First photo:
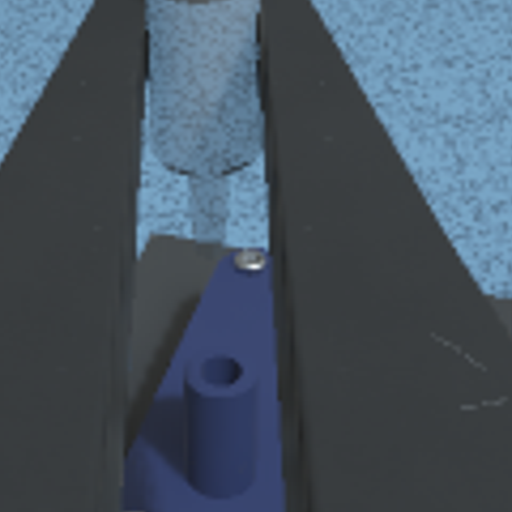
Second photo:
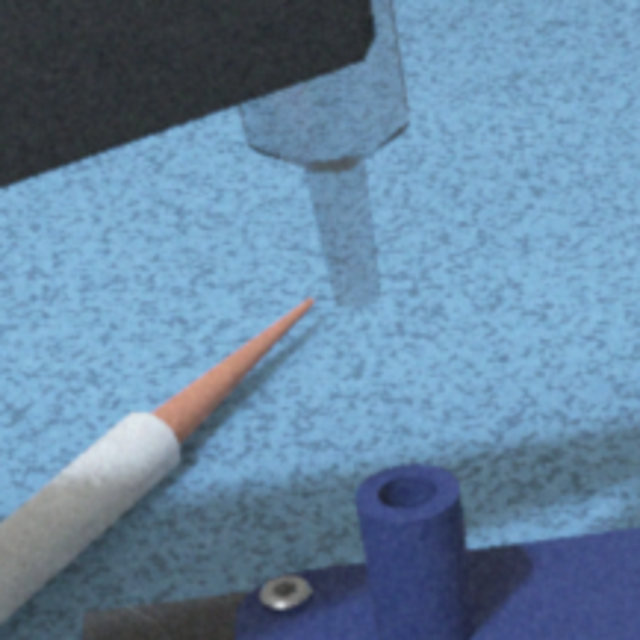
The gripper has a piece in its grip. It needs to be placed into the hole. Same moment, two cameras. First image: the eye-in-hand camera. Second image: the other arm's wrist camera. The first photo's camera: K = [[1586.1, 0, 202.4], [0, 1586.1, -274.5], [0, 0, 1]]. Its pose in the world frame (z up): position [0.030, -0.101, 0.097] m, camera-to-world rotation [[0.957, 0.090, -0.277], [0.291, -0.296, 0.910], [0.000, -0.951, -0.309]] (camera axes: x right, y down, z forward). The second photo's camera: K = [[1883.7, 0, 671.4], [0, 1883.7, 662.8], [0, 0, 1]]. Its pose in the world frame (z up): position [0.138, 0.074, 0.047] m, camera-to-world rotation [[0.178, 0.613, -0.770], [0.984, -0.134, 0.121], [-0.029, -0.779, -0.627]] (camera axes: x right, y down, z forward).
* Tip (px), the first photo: x=210, y=249
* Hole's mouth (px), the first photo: x=220, y=371
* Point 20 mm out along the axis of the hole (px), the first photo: x=221, y=248
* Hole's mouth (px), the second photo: x=407, y=492
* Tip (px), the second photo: x=358, y=297
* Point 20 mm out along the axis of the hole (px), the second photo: x=382, y=310
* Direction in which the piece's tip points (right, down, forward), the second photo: [0.06, 0.79, 0.61]
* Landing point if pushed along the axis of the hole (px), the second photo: x=386, y=489
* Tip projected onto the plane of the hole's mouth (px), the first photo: x=210, y=379

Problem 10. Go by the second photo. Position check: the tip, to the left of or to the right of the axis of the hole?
Left

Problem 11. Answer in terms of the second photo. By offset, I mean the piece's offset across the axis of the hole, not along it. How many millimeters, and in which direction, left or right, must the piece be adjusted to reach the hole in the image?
2.0 mm, right

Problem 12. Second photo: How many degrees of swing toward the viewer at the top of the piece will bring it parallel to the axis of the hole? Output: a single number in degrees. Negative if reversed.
1
